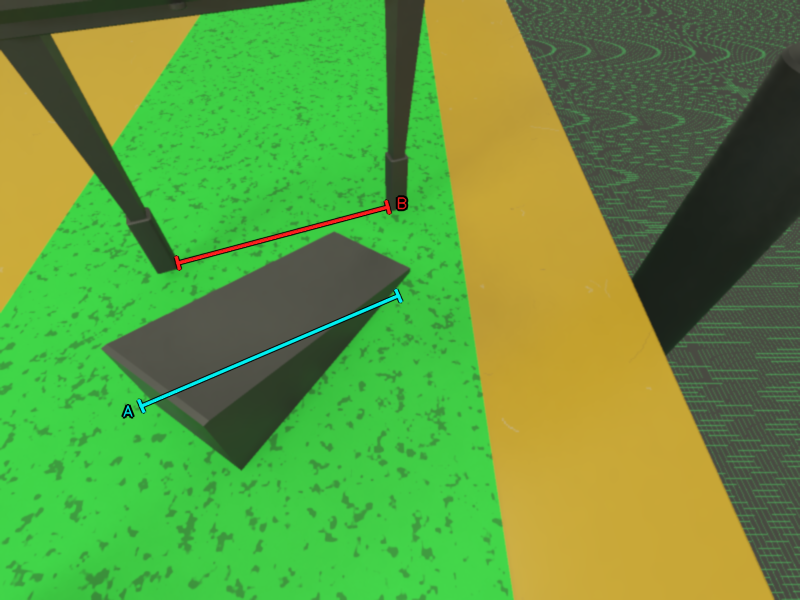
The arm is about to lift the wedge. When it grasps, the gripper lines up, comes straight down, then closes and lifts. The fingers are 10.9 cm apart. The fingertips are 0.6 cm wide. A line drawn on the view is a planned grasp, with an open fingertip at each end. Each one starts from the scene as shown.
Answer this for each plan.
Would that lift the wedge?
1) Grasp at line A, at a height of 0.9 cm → No.
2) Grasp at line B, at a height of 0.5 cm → No.
